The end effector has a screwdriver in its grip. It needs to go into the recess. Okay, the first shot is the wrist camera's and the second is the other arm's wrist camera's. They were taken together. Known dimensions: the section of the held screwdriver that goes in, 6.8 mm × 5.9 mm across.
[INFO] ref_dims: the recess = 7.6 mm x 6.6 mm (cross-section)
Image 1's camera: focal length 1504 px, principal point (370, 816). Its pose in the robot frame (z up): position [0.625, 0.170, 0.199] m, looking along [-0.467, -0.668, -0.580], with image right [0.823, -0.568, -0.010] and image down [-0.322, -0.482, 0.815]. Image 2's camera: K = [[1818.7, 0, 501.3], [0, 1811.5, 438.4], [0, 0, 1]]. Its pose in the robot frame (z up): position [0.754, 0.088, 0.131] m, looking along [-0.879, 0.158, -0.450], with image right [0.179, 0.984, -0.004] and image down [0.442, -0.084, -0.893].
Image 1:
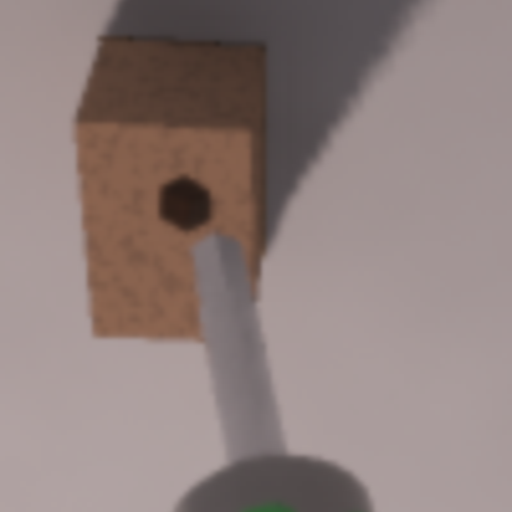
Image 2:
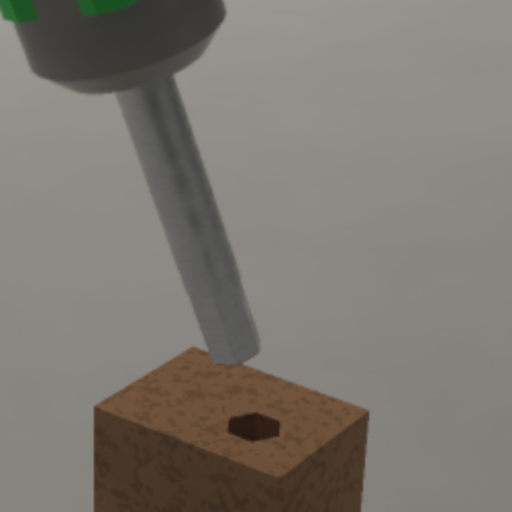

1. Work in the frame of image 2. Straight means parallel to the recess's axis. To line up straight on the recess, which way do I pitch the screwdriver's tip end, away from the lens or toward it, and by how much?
Toward the lens, 2°

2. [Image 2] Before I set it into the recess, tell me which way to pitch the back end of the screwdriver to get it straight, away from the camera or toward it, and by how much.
Away from the camera by 2°

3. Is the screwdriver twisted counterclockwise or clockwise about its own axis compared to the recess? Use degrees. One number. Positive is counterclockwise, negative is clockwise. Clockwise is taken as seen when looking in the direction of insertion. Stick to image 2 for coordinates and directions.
+3

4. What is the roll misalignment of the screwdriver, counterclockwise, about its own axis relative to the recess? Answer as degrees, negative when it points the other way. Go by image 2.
+3

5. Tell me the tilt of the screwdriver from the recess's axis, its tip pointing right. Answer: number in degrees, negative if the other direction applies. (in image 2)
+19

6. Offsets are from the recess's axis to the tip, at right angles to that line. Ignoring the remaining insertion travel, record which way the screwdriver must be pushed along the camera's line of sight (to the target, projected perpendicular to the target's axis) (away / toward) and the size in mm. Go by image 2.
Away, 4.2 mm
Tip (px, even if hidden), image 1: (216, 252)
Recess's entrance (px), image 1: (184, 203)
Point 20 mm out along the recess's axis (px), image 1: (170, 282)
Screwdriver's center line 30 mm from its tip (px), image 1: (254, 443)
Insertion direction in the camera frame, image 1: [0.00, -0.73, 0.68]
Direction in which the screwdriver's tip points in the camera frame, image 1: [-0.18, -0.87, 0.45]
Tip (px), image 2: (237, 353)
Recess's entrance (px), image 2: (254, 427)
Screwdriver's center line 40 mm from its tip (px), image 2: (133, 51)
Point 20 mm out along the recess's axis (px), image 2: (261, 287)
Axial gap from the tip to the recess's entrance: 12.8 mm
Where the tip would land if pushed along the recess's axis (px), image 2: (233, 442)
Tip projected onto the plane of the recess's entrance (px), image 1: (224, 204)
